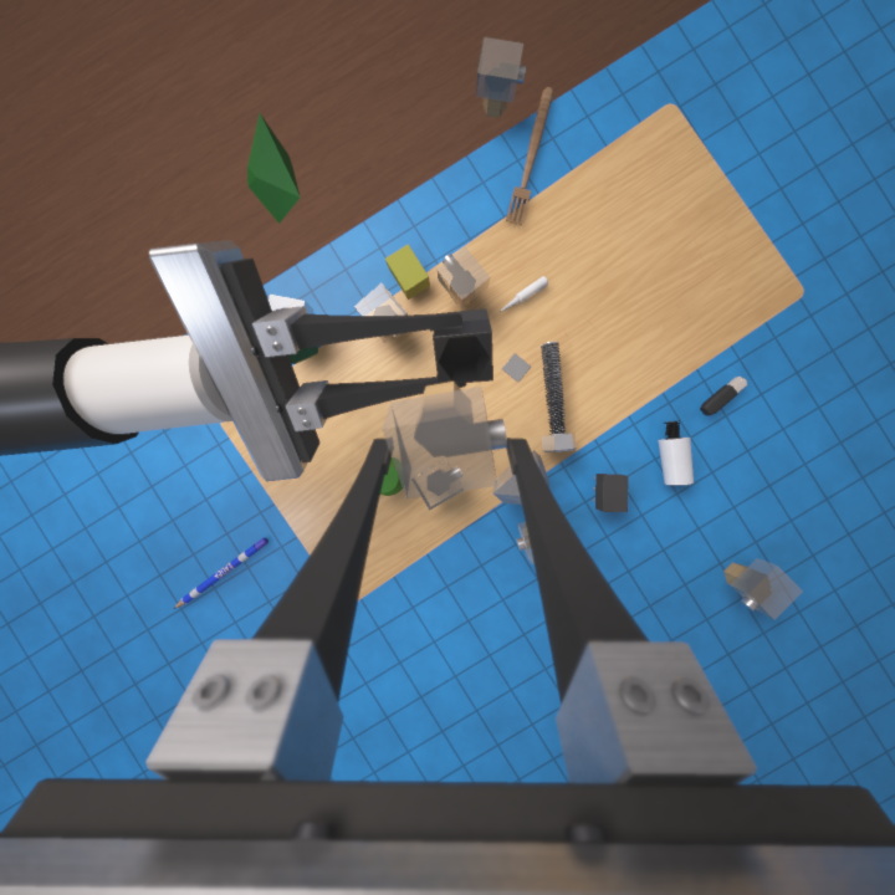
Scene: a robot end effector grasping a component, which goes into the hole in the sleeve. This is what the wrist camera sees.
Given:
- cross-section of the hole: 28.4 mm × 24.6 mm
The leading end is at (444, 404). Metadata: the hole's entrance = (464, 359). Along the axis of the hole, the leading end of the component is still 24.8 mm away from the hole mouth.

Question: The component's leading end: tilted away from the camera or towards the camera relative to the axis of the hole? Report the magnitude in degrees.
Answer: 0°

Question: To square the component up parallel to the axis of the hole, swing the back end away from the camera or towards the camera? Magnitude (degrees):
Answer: 0°

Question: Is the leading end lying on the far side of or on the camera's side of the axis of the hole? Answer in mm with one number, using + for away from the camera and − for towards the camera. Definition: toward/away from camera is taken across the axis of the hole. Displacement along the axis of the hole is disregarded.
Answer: 14.7

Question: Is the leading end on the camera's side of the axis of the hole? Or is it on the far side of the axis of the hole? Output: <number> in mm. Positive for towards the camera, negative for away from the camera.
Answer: -14.7

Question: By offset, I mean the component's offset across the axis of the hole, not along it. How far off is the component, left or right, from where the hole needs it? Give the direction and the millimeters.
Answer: 9.1 mm left

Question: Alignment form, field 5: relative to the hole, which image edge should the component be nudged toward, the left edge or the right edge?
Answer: Right edge

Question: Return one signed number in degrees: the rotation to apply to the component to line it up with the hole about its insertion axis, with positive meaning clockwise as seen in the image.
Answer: 6

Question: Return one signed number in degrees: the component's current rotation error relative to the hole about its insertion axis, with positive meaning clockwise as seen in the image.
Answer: -6

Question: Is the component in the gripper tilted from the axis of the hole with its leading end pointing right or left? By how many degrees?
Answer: left, 2°
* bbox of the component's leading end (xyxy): [420, 382, 468, 424]
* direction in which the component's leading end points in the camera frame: [0.01, -0.56, 0.83]
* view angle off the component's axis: 27°
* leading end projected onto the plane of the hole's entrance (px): (446, 384)
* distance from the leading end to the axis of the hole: 17.3 mm
